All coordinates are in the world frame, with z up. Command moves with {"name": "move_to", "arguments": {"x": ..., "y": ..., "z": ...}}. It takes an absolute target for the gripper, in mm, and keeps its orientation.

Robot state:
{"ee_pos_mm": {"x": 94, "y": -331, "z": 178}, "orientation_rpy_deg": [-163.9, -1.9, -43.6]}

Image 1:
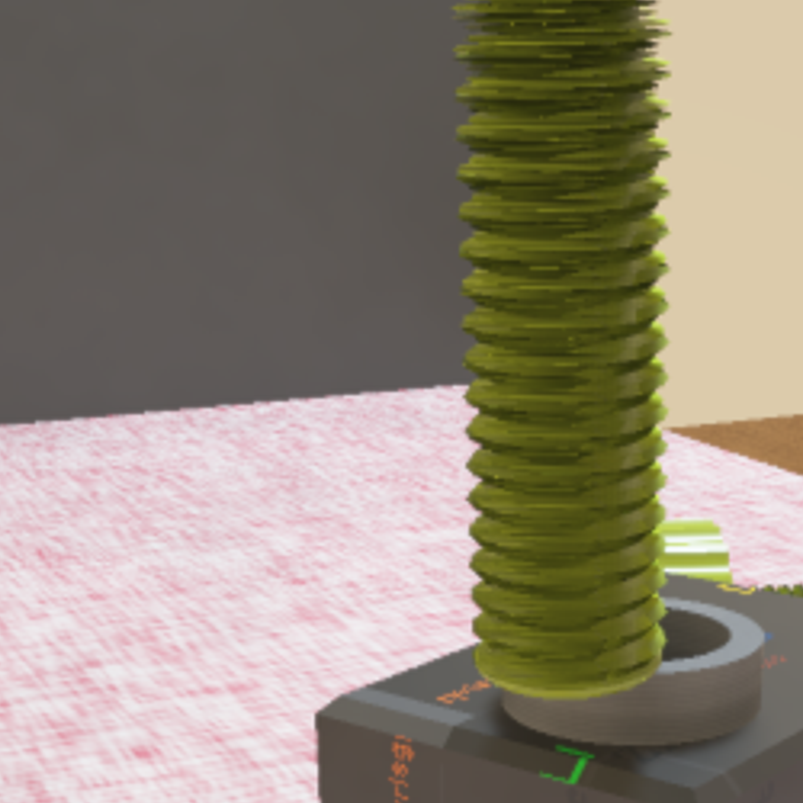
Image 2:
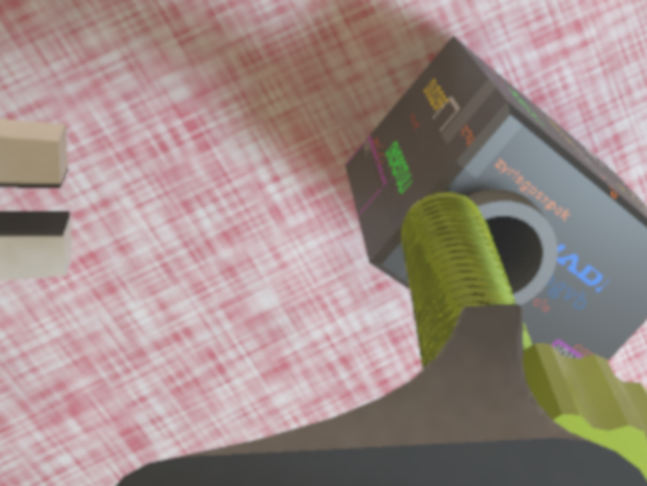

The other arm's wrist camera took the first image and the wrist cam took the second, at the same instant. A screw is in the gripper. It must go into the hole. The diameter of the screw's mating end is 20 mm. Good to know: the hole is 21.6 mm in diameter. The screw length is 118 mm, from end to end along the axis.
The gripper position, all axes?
{"x": 94, "y": -331, "z": 178}

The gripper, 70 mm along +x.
{"name": "move_to", "arguments": {"x": 164, "y": -331, "z": 178}}
